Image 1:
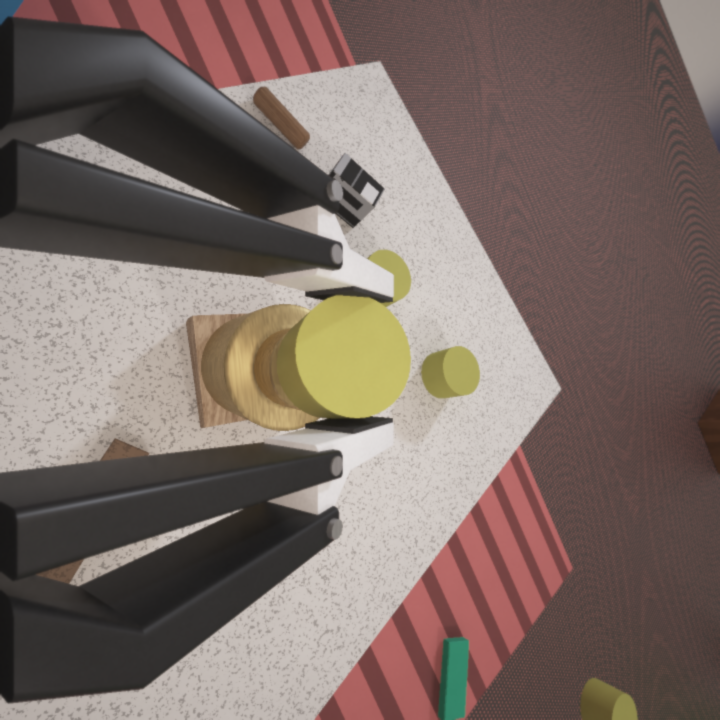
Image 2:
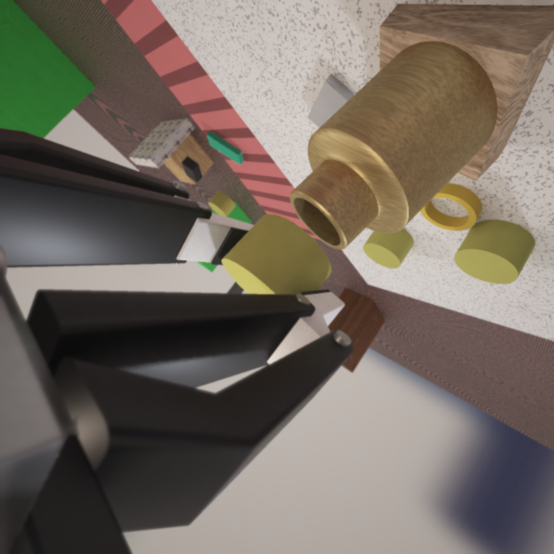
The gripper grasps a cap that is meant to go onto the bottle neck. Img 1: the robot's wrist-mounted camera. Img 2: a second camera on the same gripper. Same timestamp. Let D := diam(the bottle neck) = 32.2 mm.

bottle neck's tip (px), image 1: (311, 368)
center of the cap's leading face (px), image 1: (328, 365)
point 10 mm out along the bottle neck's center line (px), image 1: (323, 368)
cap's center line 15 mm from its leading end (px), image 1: (345, 359)
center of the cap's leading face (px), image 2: (294, 247)
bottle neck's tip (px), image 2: (316, 222)
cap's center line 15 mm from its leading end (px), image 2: (271, 274)
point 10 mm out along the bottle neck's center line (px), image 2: (299, 239)
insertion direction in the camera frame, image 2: [0.71, -0.70, 0.09]
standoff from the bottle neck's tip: 13.8 mm
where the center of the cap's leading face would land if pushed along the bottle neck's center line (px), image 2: (318, 224)
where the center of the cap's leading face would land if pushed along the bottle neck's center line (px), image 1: (312, 365)

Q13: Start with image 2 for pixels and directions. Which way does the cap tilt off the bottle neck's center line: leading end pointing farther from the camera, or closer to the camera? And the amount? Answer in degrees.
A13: 10 degrees farther

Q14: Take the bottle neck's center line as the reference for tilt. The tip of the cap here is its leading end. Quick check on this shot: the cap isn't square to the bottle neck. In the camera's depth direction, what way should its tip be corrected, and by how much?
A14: Toward the camera, 10°
